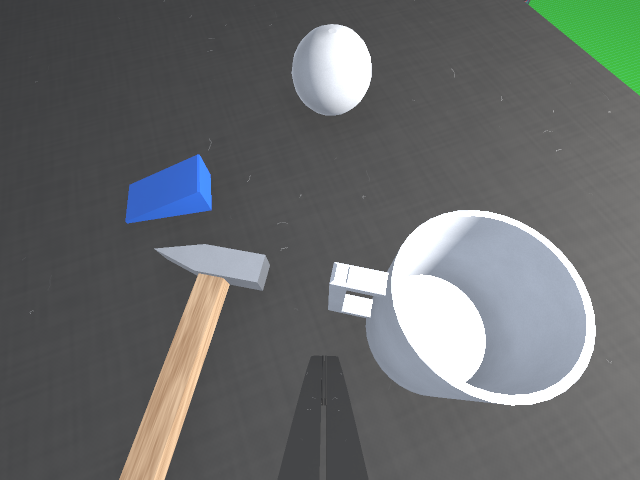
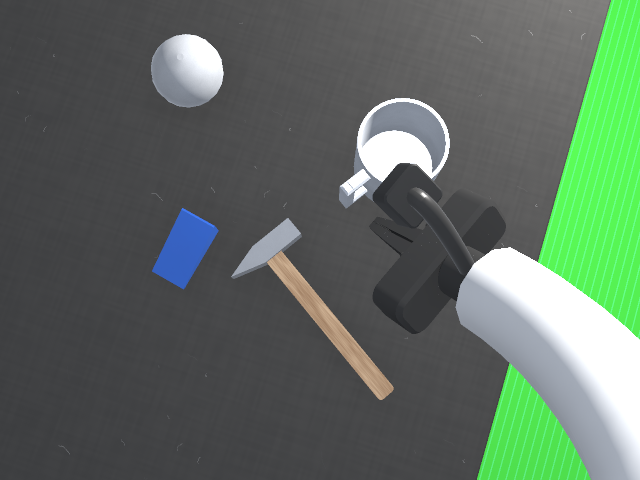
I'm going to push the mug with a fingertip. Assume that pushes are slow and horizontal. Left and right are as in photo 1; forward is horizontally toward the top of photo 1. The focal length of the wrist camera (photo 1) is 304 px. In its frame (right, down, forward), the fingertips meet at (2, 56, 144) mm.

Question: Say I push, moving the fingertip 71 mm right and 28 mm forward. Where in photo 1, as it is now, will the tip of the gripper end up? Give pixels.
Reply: (463, 300)

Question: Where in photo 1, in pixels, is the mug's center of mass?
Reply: (435, 316)

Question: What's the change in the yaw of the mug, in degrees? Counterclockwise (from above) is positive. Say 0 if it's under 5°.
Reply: 0

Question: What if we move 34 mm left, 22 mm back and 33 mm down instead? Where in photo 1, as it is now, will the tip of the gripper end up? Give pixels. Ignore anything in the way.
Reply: (262, 407)

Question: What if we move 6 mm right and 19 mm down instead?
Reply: (335, 361)

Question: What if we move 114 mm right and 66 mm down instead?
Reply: (496, 366)

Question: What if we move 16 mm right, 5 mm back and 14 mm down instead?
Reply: (355, 371)

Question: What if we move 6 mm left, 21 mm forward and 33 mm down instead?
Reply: (314, 326)

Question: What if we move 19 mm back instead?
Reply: (324, 403)

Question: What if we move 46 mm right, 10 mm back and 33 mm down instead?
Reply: (407, 383)
